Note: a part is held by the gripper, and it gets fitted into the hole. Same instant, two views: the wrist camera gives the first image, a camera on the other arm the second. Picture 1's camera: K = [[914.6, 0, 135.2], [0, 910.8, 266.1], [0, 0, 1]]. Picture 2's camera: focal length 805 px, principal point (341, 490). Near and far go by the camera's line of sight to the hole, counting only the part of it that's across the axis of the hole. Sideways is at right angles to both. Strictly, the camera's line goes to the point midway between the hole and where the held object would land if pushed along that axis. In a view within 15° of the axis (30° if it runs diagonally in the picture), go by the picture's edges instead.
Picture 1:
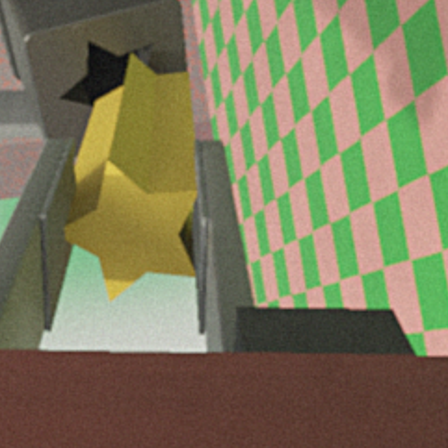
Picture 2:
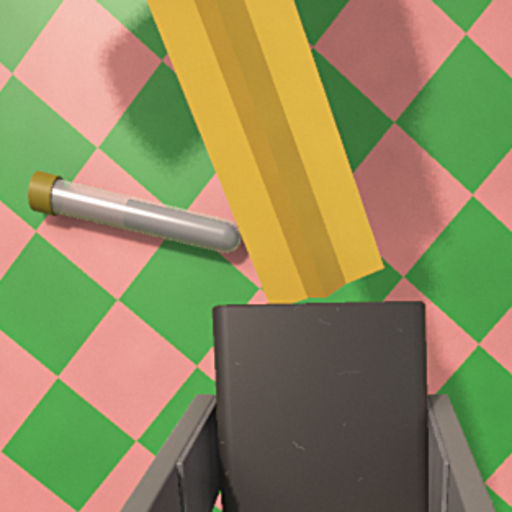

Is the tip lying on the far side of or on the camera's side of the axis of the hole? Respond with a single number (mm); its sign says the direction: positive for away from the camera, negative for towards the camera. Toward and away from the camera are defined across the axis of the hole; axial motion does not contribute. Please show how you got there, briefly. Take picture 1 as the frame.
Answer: Picture 1: tip at (147, 101), hole at (113, 84)
Picture 2: tip at (327, 285), hole at (314, 314)
Let g be the gap along the axis, d the offset away from picture 1's camera, and s the offset to the right in picture 1
s ≈ 5.1 mm
In picture 1 it looks 7.5 mm out along the axis: 0.54 g + 0.84 d - 0.02 s = 7.5
In picture 2 it looks 5.5 mm out along the axis: 0.99 g - 0.04 d - 0.1 s = 5.5
Solving: g = 6.3 mm, d = 5.0 mm
Final answer: 5.0
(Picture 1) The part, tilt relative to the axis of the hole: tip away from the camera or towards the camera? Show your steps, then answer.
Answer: Tip at (147, 101)
50 mm back along its center line: (140, 162)
If it were straight, that would be at (217, 226)
The difference has a component of 77.3 px towards the camera
At about 3.84 px/mm, that's 77.3 / 3.84 = 20.1 mm
Its rear end leans asin(20.1 / 50) = 24° that way, so its tip points away from the camera
Final answer: away
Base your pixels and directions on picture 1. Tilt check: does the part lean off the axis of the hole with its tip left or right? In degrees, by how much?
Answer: right, 8°
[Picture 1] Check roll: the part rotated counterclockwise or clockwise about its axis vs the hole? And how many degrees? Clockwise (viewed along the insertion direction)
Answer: clockwise, 9°
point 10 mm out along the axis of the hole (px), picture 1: (124, 105)
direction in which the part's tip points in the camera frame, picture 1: [0.04, -0.40, 0.92]
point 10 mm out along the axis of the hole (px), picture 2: (312, 260)
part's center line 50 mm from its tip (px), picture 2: (226, 12)
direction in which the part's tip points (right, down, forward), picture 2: [0.35, 0.86, 0.38]
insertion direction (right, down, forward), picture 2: [0.03, 0.99, 0.11]
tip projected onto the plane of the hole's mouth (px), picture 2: (328, 317)
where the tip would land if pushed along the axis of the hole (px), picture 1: (140, 89)
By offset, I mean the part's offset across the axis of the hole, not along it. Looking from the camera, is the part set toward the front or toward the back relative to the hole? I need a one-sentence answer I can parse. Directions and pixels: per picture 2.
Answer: It is set toward the back.
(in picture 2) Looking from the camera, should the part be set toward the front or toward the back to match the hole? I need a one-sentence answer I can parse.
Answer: It should be set toward the front.
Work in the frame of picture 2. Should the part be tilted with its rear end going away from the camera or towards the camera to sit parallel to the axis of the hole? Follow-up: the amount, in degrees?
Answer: away, 17°
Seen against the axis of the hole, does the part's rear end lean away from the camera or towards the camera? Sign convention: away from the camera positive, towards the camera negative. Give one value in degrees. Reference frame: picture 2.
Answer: -17
